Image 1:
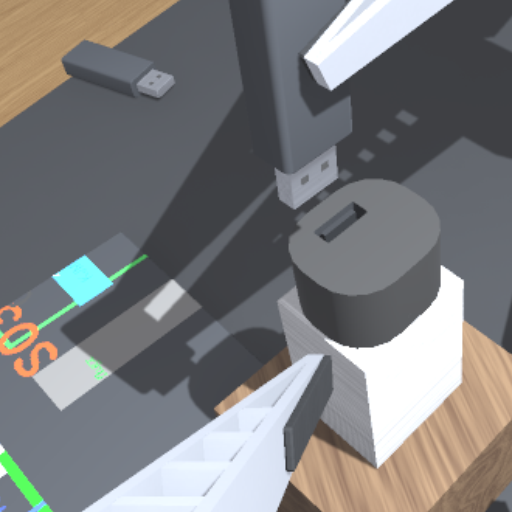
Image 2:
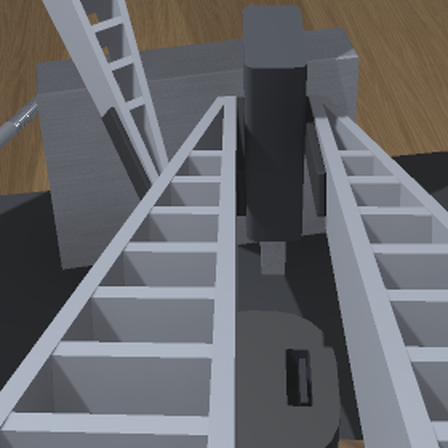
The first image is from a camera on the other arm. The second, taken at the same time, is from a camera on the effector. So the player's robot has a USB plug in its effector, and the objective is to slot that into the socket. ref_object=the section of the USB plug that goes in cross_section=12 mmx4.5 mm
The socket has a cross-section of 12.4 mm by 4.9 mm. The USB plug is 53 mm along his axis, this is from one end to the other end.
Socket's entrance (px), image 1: (340, 221)
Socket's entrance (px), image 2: (298, 376)
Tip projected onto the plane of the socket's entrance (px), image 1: (321, 261)
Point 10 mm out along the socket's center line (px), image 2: (299, 342)
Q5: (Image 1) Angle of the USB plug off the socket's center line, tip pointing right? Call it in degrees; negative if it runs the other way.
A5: -2
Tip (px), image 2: (271, 249)
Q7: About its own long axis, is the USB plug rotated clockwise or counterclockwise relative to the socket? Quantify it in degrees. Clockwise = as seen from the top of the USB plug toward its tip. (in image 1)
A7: Counterclockwise, 2 degrees
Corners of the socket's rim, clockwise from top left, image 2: (285, 348), (309, 349), (313, 406), (287, 405)
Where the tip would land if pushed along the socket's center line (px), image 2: (272, 329)
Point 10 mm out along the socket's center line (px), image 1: (336, 191)
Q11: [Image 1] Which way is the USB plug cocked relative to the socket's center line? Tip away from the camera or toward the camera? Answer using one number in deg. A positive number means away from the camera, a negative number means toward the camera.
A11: -2
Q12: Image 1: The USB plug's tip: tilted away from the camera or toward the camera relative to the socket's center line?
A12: Toward
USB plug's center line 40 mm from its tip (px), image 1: (290, 14)
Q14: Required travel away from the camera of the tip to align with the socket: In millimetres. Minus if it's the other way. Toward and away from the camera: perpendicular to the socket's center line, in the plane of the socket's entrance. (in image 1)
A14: 10.6
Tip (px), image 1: (309, 188)
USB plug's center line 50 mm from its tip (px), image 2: (273, 48)
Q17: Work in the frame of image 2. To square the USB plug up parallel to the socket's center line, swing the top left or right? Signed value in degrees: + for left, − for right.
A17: 0
